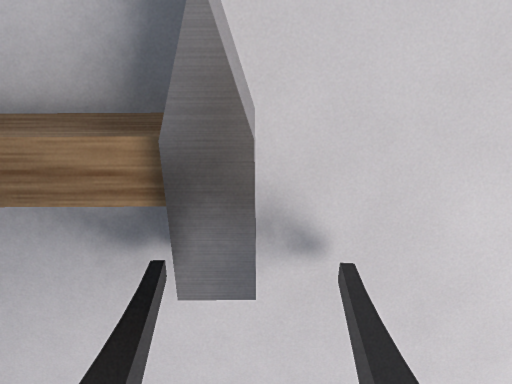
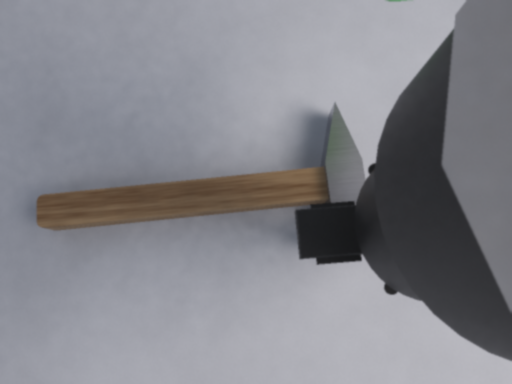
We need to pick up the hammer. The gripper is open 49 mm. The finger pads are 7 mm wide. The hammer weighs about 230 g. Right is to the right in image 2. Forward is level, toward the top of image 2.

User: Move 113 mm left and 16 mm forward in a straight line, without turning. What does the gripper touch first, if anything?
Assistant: The hammer
